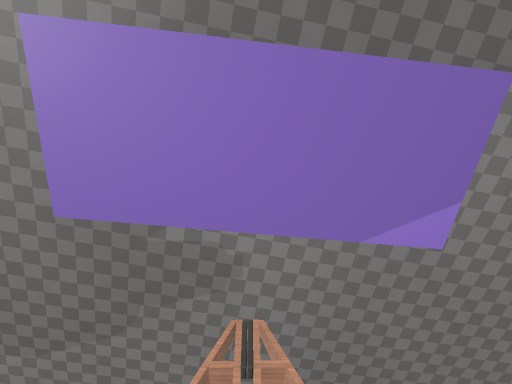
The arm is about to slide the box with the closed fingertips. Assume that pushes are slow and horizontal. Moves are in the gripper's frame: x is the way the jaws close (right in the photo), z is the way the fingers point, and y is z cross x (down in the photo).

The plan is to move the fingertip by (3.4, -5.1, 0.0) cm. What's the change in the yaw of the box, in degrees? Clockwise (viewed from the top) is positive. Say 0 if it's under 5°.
-22
